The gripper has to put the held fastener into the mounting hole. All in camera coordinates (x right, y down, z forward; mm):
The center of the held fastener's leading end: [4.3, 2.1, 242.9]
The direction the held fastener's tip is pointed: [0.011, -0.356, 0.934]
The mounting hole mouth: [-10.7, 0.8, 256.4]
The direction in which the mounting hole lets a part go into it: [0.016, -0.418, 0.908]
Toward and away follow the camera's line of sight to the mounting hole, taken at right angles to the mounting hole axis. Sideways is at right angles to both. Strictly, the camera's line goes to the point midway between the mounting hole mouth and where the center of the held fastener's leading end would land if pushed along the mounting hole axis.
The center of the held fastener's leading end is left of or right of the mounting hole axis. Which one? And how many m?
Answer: 0.0149 m right
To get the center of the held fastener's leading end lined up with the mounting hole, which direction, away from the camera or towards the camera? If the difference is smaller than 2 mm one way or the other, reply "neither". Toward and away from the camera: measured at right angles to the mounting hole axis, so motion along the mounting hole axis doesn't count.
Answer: away
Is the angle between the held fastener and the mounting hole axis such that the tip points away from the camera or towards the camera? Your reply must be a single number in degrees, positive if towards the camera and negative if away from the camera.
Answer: -4
